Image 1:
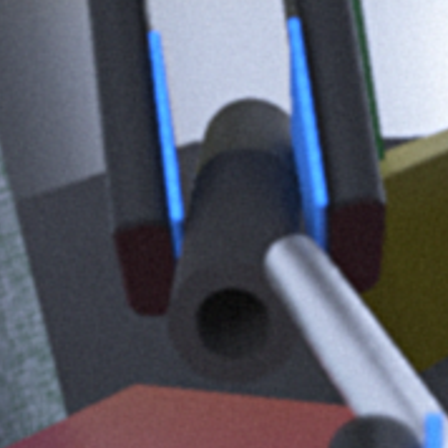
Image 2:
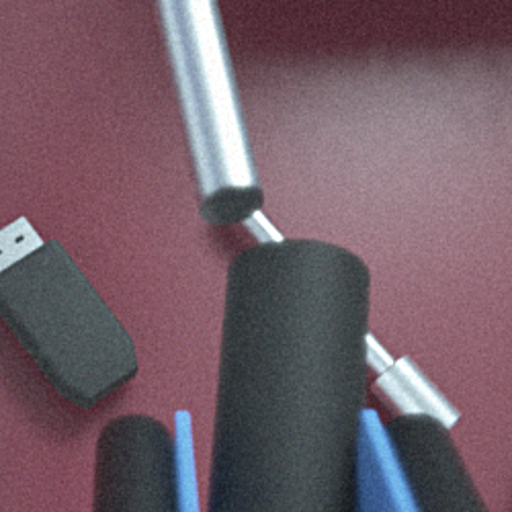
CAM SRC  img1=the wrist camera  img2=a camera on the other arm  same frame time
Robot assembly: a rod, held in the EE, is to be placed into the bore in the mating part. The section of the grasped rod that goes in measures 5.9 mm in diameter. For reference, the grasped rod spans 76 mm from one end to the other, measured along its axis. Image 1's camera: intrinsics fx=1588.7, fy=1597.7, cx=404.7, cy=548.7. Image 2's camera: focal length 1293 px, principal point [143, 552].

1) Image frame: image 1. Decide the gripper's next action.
Swing the rod's rear end 15° to the left, pivoting on its tip. Move the rod 6 mm to the left and 8 mm away from the viewer. Then slide it straight in.
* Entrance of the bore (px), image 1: [233, 323]
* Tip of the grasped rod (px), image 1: [294, 264]
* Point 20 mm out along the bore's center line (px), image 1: [223, 412]
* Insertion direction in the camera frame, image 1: [-0.05, -0.52, 0.85]
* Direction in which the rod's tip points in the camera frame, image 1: [-0.31, -0.51, 0.80]
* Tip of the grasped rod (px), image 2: [231, 204]
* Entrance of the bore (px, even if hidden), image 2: [298, 278]
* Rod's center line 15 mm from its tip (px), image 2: [200, 71]
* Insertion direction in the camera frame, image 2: [-0.10, 0.94, -0.33]
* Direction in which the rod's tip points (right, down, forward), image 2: [0.17, 0.92, -0.35]
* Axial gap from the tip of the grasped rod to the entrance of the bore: 3 mm
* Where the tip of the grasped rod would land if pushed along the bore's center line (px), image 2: [229, 230]
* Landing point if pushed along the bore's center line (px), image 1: [294, 254]
